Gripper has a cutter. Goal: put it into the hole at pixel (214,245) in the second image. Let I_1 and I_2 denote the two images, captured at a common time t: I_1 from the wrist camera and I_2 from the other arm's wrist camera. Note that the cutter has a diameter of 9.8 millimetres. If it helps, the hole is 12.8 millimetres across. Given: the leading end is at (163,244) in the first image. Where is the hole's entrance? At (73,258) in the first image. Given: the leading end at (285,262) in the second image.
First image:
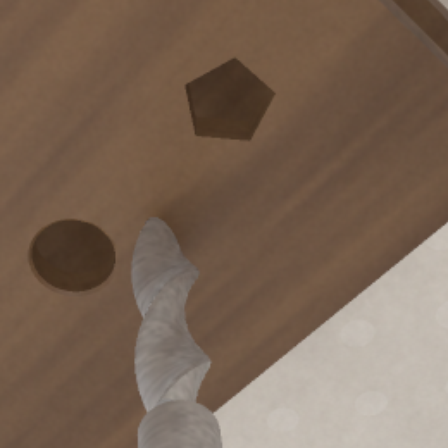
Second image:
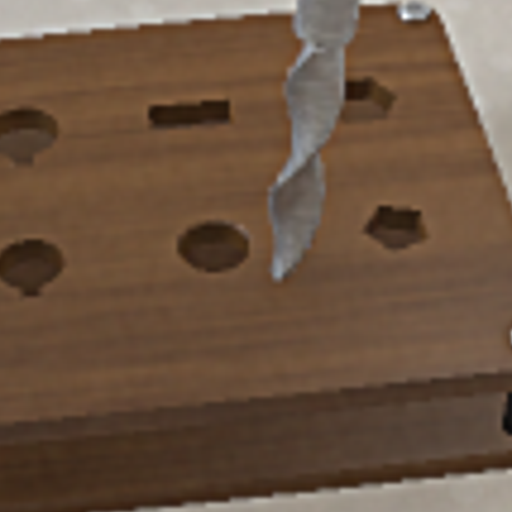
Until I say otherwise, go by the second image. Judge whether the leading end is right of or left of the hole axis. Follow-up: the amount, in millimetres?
12.7 mm right
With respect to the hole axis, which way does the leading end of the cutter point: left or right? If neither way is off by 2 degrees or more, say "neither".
Left
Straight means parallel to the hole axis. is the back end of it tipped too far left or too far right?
right
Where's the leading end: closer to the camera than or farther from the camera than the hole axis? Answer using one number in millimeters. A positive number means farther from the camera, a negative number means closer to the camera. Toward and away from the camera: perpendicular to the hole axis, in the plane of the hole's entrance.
-6.2
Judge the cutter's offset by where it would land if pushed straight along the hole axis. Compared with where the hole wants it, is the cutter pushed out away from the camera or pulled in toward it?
Pulled in
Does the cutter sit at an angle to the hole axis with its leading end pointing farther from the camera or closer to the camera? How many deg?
3 degrees closer
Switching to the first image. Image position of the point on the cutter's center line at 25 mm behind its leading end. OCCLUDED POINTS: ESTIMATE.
(170,329)
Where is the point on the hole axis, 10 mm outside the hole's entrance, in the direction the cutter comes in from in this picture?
(68,296)
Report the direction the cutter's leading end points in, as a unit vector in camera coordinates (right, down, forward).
[0.00, -0.62, 0.79]
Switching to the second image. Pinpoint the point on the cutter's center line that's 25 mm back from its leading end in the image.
(304,152)
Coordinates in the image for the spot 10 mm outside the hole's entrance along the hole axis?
(213,204)
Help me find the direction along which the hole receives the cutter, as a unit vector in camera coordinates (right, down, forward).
[0.08, 0.67, 0.74]
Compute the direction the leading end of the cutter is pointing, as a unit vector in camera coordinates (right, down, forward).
[-0.04, 0.71, 0.71]
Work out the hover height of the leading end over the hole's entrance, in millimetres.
1.6
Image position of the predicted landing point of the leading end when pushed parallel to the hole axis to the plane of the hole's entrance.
(285,269)
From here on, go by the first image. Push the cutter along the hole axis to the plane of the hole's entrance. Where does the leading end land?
(163,239)
